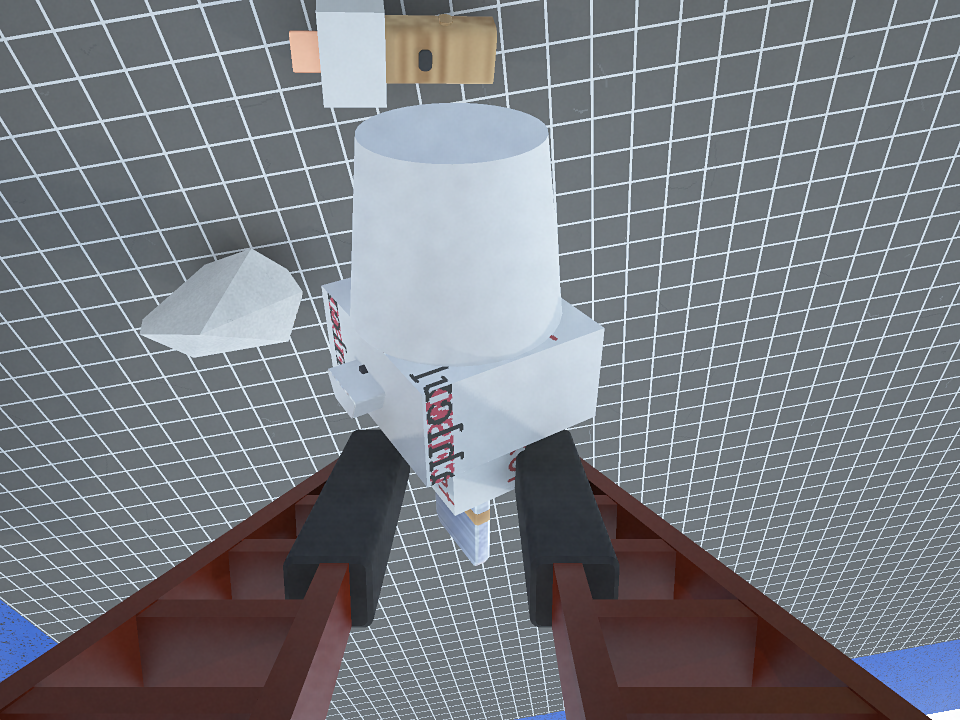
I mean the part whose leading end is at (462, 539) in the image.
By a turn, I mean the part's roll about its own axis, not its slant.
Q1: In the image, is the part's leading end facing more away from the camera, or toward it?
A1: Away

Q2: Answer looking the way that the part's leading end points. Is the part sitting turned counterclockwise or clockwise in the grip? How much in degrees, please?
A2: 32° counterclockwise
